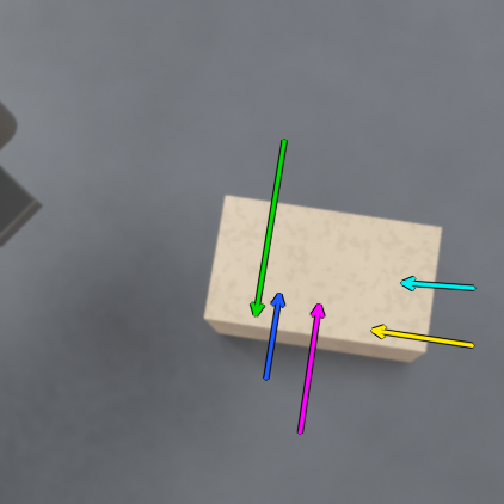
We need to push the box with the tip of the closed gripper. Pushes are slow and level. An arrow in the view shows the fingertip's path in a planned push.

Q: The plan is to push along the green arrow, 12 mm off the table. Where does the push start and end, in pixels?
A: From (284, 140) to (255, 314)

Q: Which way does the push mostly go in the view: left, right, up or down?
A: down

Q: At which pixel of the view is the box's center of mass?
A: (323, 283)

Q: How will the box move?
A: It slides, and turns counterclockwise by about 50° (seen from above).
